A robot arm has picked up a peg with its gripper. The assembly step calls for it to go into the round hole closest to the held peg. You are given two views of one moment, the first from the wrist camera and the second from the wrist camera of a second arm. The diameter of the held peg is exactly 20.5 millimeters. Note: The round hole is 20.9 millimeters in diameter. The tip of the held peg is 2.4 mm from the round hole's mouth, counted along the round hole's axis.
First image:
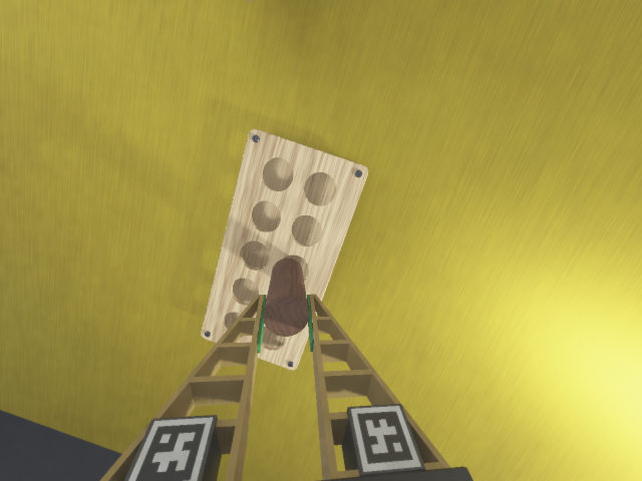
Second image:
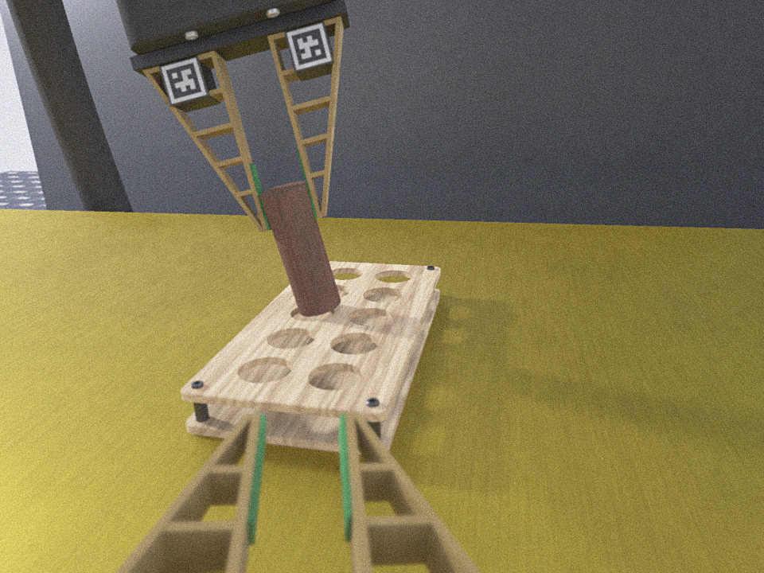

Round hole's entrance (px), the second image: (312, 312)
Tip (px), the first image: (287, 272)
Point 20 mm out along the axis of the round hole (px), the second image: (309, 272)
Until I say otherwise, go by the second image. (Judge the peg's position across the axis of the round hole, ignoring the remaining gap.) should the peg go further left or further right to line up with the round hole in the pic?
further left
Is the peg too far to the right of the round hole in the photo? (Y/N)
Y
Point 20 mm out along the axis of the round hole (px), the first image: (286, 280)
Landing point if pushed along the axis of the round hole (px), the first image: (288, 271)
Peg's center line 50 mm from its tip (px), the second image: (288, 206)
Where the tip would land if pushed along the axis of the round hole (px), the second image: (320, 310)
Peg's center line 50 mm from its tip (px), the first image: (286, 307)
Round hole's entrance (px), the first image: (293, 269)
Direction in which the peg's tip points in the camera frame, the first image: [-0.12, -0.22, 0.97]
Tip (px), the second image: (320, 306)
